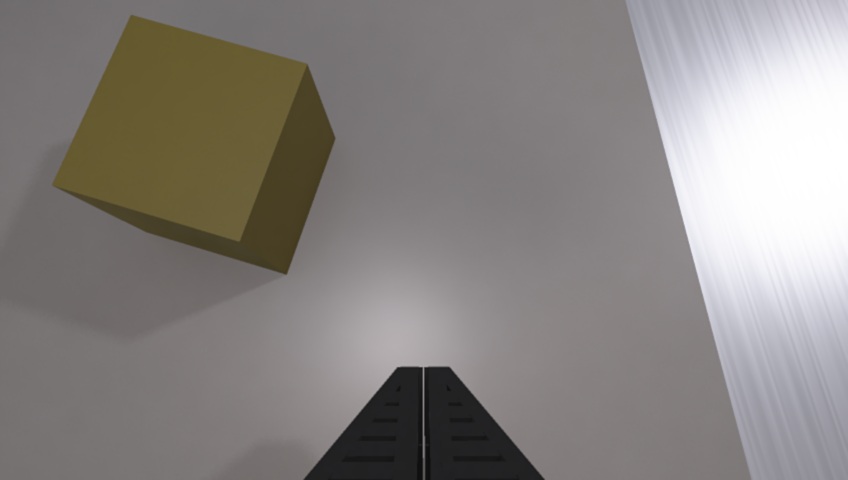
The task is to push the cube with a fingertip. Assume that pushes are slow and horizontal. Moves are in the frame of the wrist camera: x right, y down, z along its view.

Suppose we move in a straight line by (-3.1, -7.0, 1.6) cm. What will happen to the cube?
It slides, and turns counterclockwise by about 25° (seen from above).

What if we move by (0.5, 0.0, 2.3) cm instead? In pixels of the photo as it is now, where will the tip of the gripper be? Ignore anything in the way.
(445, 361)

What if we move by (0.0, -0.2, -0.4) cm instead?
(423, 381)

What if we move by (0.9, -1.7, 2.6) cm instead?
(460, 292)

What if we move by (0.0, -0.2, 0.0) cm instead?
(423, 373)

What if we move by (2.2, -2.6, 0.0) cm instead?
(527, 260)

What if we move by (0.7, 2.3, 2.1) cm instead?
(450, 458)

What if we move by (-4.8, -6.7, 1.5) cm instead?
(219, 84)

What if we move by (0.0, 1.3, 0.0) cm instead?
(423, 446)
